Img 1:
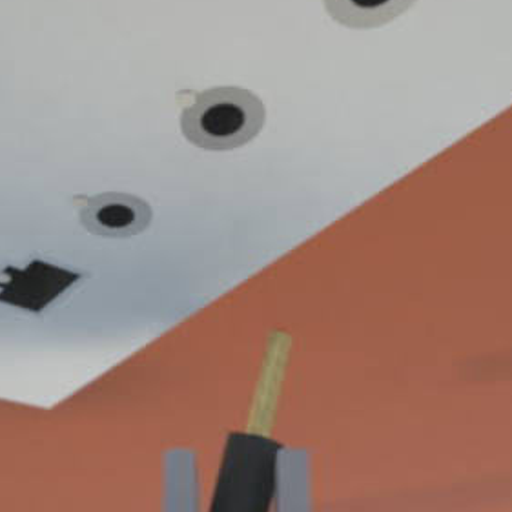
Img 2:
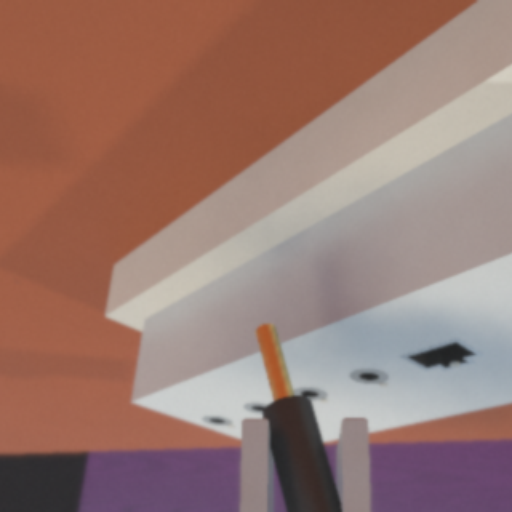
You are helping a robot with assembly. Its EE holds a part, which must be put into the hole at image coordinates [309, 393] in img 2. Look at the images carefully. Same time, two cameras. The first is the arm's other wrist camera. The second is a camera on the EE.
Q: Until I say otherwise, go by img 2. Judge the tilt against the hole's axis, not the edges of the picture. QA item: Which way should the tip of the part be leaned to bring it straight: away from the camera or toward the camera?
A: The tip should be leaned 10° toward the camera.
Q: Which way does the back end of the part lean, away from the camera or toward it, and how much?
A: Toward the camera, 10 degrees.
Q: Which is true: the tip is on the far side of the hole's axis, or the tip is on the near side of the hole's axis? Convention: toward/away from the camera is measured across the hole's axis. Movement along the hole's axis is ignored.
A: near side
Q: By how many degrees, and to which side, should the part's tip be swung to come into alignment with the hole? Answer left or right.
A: 19 degrees, right
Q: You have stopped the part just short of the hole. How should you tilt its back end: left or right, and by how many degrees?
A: Left, 19°
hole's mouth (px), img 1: [222, 119]
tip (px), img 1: [282, 332]
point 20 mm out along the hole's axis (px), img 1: [241, 288]
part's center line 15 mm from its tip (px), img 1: [260, 422]
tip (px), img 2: [265, 327]
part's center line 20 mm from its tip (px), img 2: [289, 418]
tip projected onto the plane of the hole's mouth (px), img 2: [267, 310]
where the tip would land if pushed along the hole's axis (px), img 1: [279, 311]
